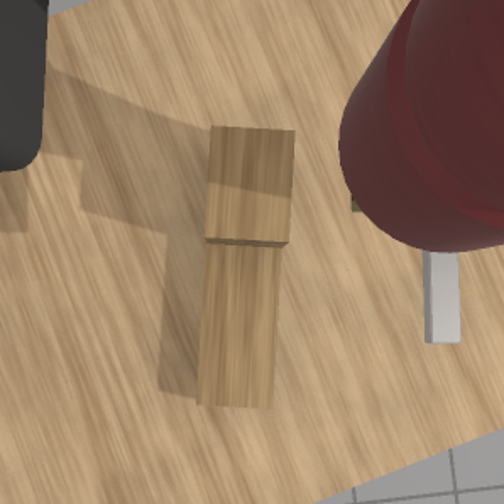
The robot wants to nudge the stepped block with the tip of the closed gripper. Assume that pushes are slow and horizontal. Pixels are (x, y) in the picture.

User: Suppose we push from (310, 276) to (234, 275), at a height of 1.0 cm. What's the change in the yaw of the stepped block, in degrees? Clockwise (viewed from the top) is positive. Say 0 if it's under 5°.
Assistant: 31
